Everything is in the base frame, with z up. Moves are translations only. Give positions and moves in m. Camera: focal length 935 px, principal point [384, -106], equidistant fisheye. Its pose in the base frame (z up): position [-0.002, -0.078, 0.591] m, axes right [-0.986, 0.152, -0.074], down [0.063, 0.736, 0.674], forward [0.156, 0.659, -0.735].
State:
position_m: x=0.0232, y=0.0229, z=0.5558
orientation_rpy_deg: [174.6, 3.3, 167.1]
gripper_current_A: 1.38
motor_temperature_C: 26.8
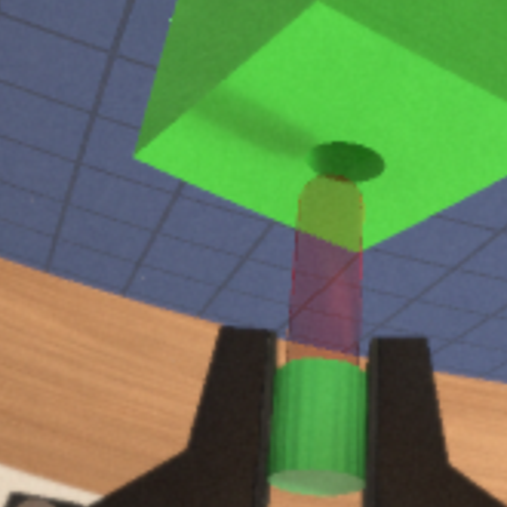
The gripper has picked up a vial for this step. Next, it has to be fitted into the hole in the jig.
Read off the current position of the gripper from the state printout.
x=0.0232, y=0.0229, z=0.5558
